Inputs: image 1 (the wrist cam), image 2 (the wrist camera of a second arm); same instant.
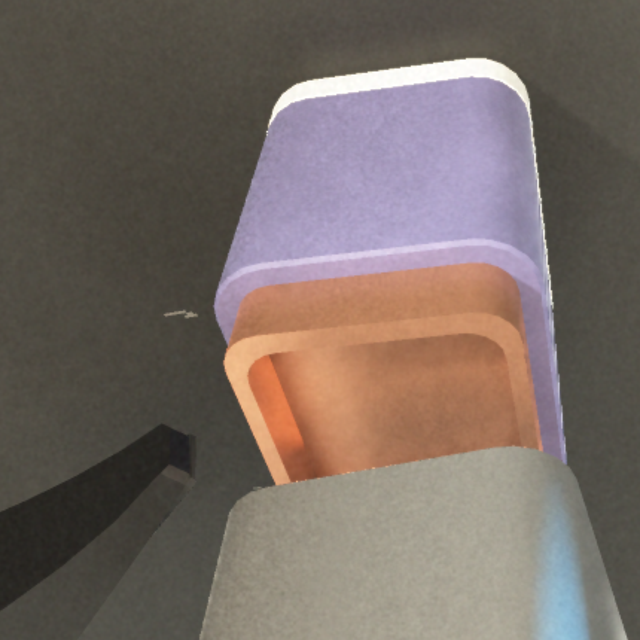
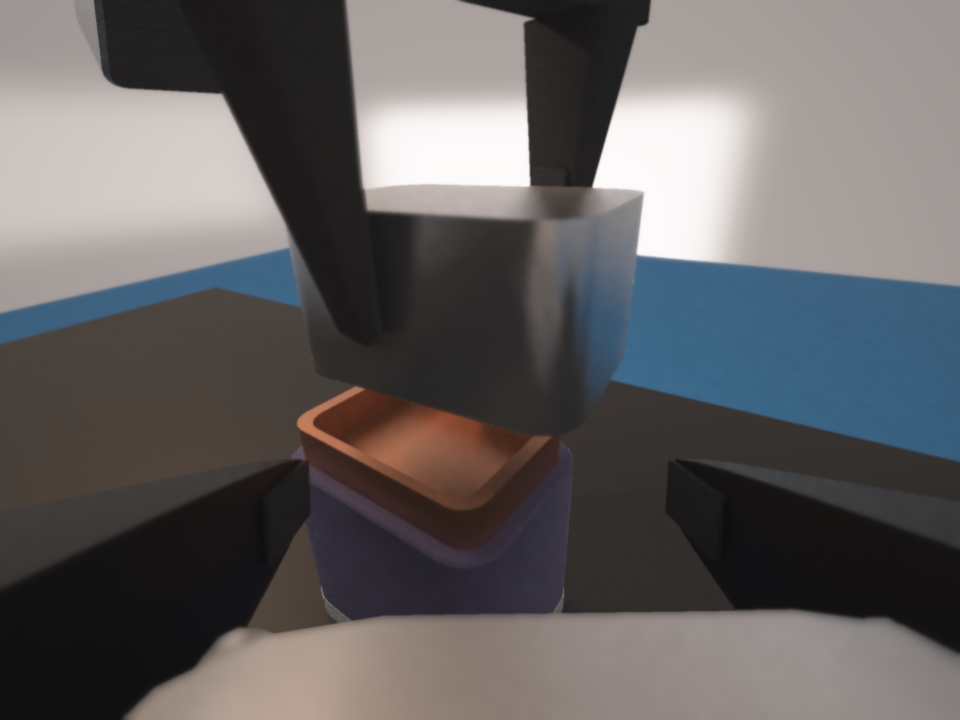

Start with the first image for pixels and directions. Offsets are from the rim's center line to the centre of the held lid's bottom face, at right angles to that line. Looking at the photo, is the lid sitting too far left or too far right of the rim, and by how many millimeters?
Too far right, 7.3 mm
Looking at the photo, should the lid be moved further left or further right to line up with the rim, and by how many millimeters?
Further left, 7.3 mm
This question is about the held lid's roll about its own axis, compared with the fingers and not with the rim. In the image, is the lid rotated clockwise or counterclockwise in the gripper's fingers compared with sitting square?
counterclockwise
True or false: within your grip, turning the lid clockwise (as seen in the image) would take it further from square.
False
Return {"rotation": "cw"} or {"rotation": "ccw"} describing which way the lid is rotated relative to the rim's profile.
{"rotation": "ccw"}
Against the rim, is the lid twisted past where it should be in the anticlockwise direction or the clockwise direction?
anticlockwise
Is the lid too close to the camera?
No.
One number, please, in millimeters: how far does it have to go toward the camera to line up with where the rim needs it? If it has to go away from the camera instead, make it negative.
+8.3 mm
